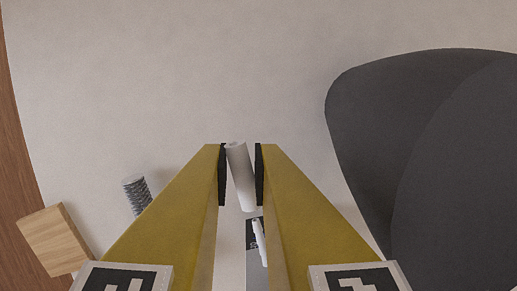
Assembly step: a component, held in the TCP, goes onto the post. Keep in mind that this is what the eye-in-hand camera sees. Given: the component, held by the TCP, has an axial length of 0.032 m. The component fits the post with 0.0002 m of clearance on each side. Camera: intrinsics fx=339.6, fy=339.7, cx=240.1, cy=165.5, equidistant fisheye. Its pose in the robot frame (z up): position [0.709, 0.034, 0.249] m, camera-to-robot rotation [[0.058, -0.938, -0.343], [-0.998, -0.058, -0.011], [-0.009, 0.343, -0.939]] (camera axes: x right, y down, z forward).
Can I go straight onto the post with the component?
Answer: Yes. It's lined up and straight, so slide it straight on.
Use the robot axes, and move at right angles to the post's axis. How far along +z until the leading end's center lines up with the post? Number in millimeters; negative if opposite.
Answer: 0.1
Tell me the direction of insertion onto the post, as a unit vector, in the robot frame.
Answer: [-0.95, -0.30, 0.00]
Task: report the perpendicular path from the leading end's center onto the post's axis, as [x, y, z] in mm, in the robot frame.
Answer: [0.0, 0.0, 0.1]
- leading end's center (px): (252, 207)
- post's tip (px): (255, 219)
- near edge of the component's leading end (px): (253, 211)
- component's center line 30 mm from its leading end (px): (235, 146)
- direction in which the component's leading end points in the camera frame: [0.25, 0.91, 0.33]
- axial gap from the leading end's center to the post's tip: 6.8 mm
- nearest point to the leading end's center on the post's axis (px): (252, 207)
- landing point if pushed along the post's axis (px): (255, 219)
